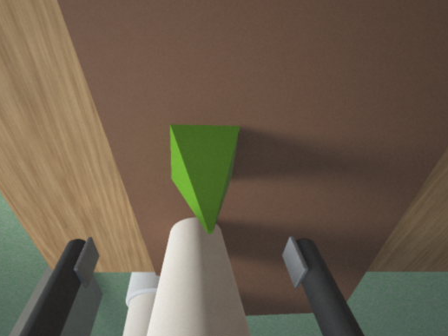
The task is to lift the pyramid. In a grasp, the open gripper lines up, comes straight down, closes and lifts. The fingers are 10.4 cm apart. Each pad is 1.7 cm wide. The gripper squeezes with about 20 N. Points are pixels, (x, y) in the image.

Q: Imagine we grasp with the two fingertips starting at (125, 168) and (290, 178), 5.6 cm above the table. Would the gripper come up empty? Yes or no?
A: Yes
